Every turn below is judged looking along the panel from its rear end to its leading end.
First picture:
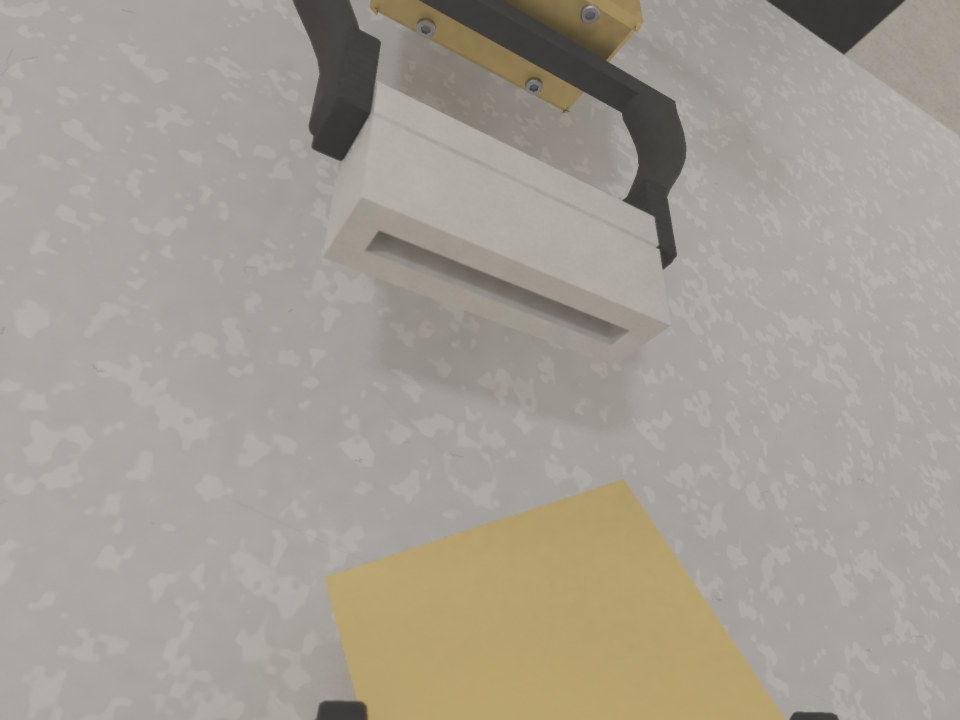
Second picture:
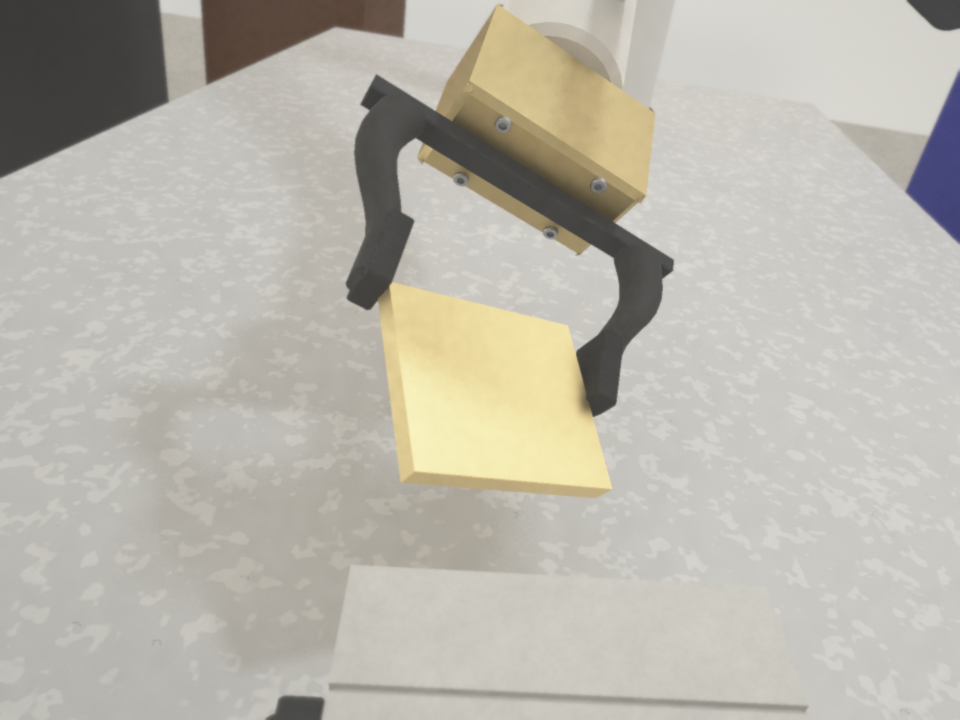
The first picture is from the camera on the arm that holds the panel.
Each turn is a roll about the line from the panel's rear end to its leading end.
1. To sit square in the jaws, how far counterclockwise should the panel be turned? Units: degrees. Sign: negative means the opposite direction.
-3
